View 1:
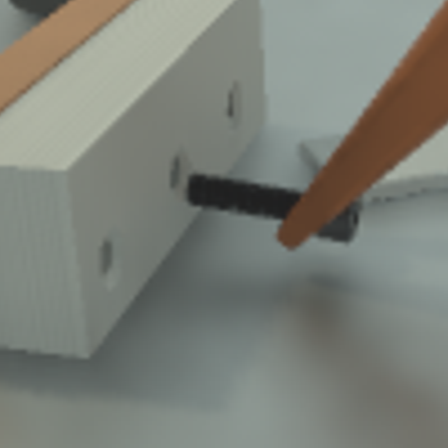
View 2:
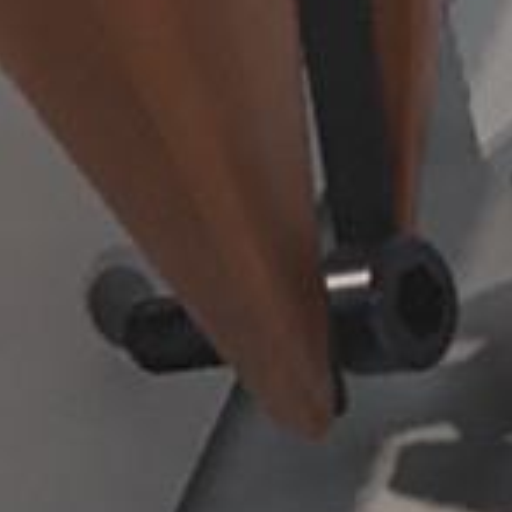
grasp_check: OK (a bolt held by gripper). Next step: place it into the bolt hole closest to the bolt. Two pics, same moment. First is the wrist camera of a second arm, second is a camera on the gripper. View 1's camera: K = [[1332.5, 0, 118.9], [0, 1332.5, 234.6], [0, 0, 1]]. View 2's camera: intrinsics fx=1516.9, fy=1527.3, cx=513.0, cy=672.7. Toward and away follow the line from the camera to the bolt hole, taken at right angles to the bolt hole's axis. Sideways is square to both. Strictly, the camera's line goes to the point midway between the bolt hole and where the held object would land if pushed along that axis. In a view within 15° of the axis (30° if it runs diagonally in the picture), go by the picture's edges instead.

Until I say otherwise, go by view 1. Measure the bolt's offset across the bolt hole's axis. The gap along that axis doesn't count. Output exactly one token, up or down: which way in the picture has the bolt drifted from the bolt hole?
down

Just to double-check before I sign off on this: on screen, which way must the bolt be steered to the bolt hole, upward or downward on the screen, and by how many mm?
Upward, 2 mm

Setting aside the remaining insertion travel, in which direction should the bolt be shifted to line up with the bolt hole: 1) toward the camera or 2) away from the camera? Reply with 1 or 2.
2

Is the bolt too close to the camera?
Yes.

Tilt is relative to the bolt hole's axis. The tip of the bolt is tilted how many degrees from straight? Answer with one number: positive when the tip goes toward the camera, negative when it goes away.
+2.7°

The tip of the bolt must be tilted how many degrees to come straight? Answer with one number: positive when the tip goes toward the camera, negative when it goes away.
-2.7°

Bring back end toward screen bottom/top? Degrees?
Toward screen top, 5.4°

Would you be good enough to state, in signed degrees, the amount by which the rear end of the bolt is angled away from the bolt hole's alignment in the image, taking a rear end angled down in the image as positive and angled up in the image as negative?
+5.4°
